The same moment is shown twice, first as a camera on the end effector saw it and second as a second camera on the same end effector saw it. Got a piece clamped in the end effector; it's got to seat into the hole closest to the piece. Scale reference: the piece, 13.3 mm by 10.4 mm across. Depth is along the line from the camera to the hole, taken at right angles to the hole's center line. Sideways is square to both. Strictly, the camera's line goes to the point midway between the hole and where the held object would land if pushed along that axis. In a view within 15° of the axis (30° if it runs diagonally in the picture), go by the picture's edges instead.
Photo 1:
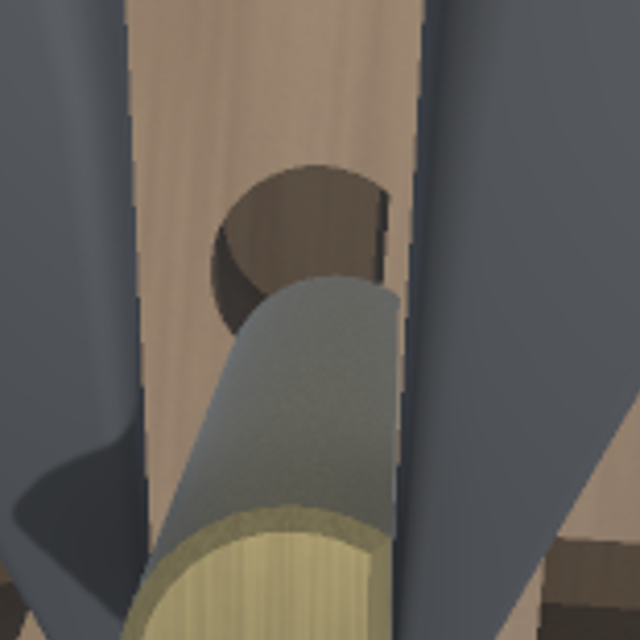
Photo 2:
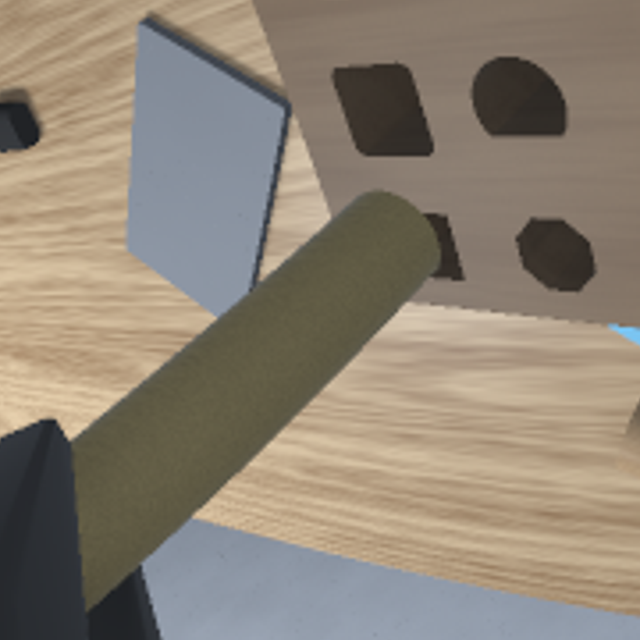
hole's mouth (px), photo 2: (518, 106)
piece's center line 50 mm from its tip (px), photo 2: (101, 507)
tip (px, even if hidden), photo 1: (335, 382)
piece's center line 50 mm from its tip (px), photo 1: (306, 571)
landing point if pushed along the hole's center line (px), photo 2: (512, 115)
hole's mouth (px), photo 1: (317, 272)
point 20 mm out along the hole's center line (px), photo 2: (450, 178)
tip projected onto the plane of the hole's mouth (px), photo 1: (334, 293)
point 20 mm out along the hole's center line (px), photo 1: (315, 323)
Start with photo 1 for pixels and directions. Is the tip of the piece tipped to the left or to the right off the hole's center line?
right
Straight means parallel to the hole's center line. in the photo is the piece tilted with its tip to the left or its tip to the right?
right
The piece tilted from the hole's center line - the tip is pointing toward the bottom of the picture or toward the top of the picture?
down
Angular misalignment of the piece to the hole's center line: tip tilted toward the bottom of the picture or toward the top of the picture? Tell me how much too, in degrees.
down, 2.0 degrees
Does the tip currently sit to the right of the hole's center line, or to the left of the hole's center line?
right
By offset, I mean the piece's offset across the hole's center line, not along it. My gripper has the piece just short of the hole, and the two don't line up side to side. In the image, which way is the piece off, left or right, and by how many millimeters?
Right, 1.3 mm
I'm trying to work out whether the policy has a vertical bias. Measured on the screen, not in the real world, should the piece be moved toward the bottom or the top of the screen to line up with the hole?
Top
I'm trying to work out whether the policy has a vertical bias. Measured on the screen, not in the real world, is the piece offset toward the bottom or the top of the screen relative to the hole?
Bottom
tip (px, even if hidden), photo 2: (395, 236)
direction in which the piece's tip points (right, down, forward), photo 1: [0.00, -0.23, 0.97]
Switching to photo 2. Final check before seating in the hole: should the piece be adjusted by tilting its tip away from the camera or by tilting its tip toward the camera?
It should be adjusted by tilting its tip 2.5° toward the camera.
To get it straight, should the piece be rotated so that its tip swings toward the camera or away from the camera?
Toward the camera
